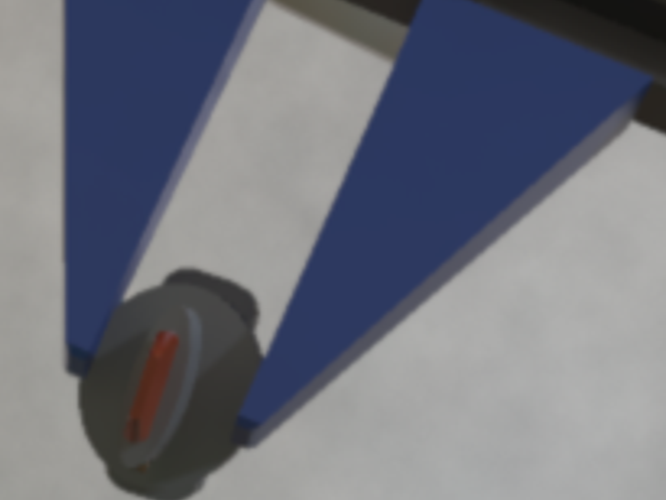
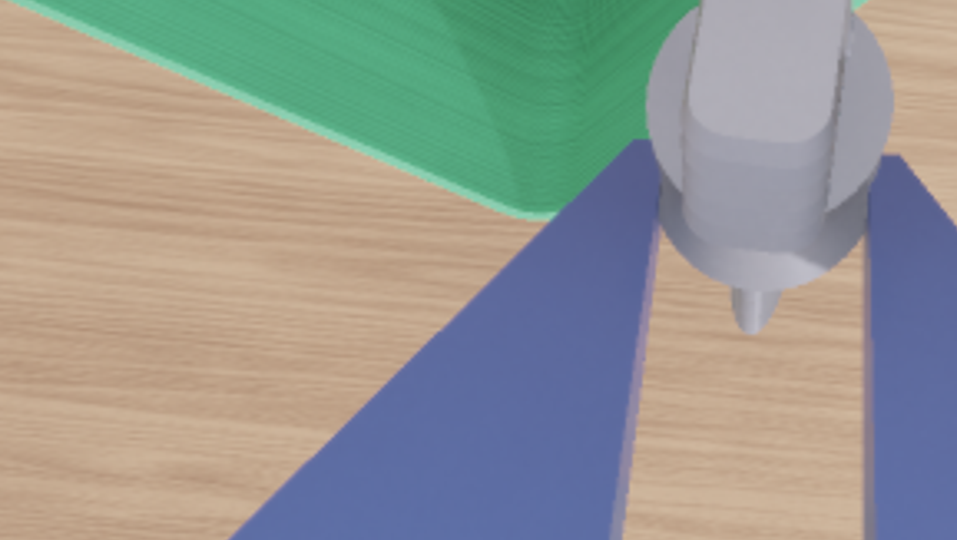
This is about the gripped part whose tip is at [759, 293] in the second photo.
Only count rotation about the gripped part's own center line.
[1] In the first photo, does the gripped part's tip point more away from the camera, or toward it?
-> toward

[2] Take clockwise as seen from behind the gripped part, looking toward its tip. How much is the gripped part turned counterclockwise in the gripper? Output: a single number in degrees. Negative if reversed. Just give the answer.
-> -4
